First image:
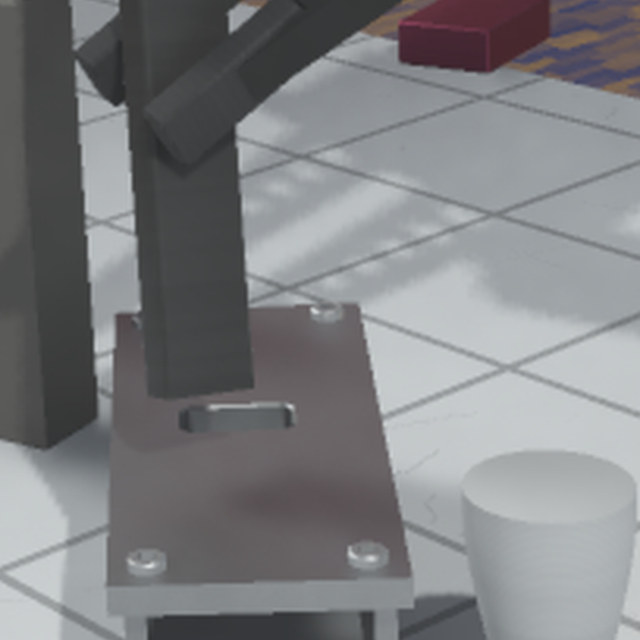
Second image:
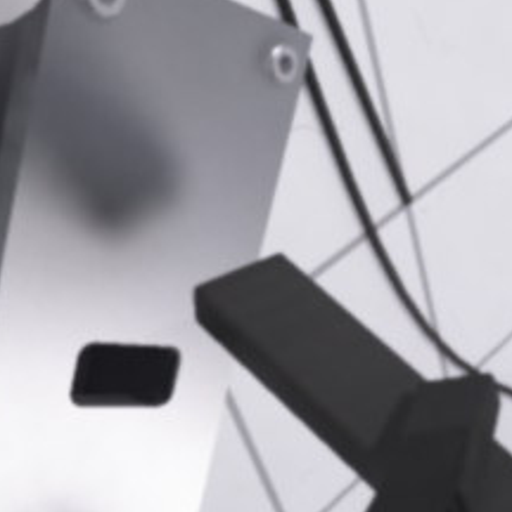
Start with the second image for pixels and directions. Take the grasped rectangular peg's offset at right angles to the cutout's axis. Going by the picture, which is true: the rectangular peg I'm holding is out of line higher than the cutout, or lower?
higher

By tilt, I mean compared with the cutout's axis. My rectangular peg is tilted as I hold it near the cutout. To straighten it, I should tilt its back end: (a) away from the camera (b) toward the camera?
b

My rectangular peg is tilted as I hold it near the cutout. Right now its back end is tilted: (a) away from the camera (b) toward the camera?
a

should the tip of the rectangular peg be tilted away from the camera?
yes

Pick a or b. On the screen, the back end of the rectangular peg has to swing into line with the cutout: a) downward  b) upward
b

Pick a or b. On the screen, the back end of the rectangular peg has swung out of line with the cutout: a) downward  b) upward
a

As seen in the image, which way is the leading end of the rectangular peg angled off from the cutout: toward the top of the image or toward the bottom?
top

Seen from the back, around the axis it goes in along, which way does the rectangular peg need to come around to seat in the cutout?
Clockwise
